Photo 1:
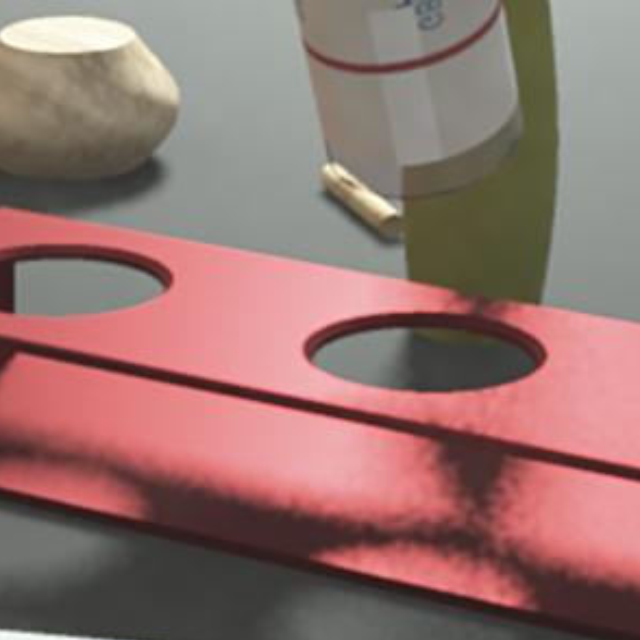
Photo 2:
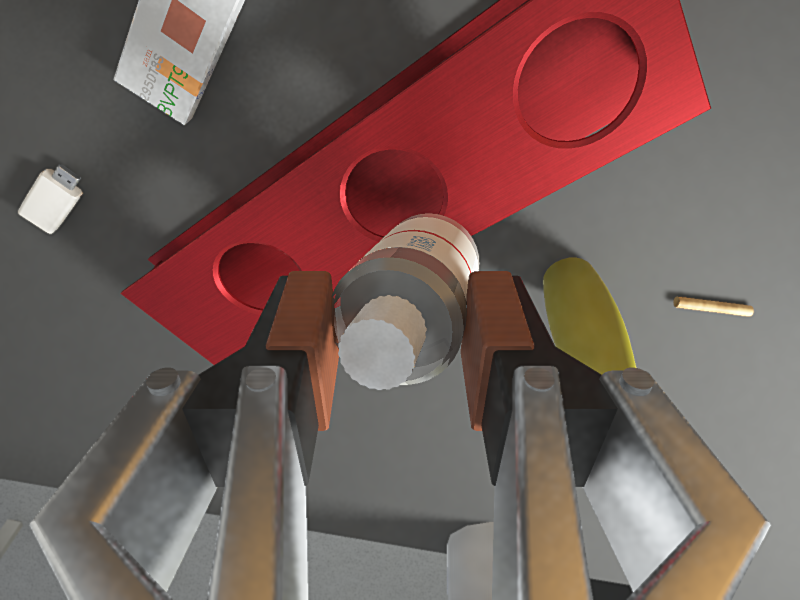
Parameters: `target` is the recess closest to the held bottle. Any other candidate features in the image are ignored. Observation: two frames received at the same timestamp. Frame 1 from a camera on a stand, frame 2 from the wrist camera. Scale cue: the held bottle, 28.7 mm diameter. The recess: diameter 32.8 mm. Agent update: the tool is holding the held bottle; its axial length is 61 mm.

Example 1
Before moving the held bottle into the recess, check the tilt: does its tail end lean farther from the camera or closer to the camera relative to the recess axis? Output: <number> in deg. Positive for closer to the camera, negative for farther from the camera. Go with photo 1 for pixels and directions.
+17
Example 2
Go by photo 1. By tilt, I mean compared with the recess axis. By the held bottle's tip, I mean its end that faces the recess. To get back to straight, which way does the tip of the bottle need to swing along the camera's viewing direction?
Toward the camera
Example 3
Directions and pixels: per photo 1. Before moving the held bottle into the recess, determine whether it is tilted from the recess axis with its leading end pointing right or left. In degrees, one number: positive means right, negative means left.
+11
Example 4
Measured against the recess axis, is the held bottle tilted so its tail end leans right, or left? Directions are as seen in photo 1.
left
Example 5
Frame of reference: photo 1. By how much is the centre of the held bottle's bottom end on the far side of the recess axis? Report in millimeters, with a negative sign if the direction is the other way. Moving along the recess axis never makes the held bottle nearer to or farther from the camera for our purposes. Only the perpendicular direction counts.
+14.1
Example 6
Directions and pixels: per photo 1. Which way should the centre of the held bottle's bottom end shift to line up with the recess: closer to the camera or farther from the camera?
closer
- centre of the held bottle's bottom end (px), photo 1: x=426, y=150
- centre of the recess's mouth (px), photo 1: x=424, y=350
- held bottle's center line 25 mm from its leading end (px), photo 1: x=398, y=5
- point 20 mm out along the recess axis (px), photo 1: x=428, y=219
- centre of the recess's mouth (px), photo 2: x=393, y=198
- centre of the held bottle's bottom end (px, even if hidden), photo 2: x=430, y=260
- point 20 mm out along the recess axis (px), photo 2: x=389, y=230
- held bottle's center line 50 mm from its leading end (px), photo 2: x=390, y=330
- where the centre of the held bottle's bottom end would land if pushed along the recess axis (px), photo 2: x=431, y=216
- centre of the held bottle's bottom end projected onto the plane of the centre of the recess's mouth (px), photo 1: x=421, y=319
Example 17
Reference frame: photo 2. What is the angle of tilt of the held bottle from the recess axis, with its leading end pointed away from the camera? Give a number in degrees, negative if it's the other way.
+18
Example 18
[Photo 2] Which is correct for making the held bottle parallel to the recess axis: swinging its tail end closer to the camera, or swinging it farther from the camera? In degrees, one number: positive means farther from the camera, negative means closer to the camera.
+18
